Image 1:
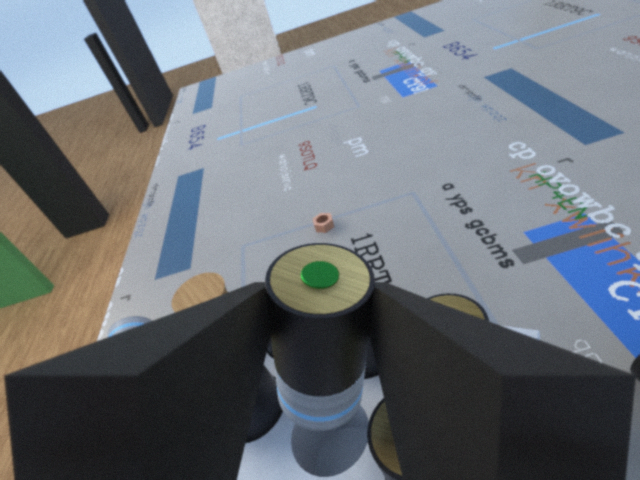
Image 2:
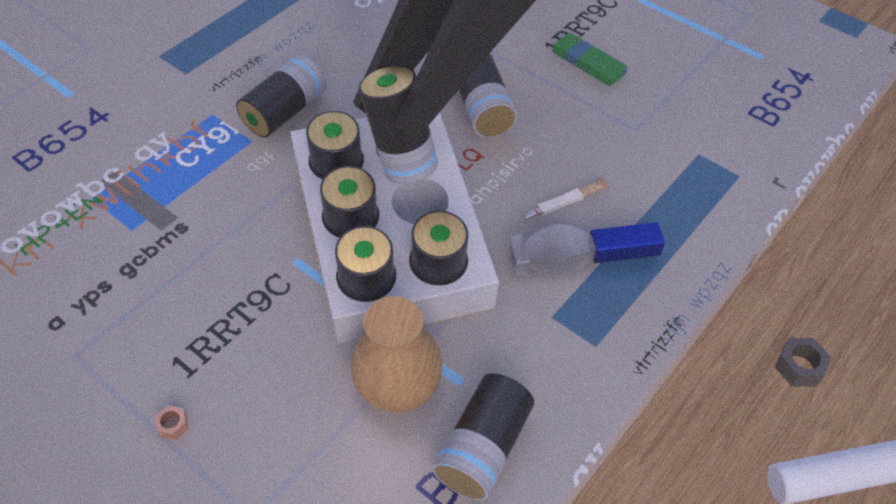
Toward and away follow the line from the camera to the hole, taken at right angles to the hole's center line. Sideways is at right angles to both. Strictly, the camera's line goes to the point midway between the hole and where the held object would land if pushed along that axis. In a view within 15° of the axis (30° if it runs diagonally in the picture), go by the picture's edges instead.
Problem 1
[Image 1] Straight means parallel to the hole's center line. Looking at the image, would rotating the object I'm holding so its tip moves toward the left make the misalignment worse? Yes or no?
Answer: Yes
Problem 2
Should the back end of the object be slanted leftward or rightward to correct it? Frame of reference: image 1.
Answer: It should be slanted leftward.
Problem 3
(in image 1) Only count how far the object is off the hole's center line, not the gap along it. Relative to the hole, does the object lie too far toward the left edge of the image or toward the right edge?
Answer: It lies too far toward the right edge.
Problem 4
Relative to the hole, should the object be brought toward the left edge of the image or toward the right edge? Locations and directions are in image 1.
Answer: It should be brought toward the left edge.
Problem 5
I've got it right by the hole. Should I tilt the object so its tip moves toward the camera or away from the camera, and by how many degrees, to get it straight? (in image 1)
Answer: Tip toward the camera, 11°
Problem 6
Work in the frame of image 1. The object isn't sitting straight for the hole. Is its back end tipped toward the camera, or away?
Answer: Toward
